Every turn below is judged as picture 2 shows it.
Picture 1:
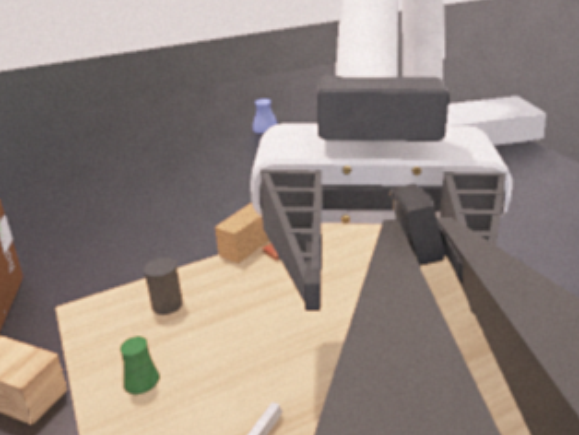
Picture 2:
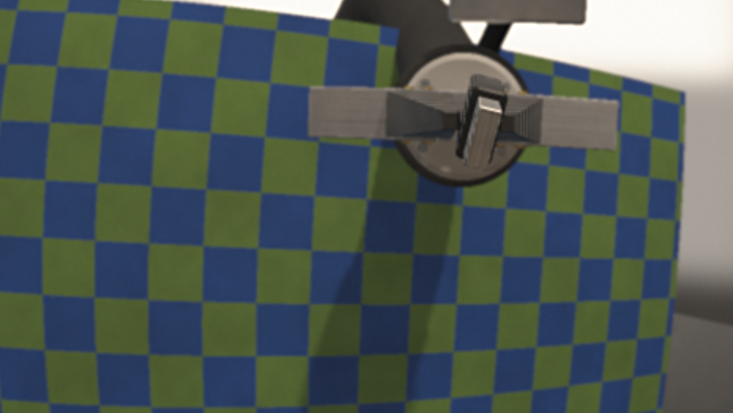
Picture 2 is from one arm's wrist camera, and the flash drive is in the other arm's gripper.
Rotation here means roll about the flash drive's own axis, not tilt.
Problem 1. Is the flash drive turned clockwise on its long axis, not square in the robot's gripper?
Yes
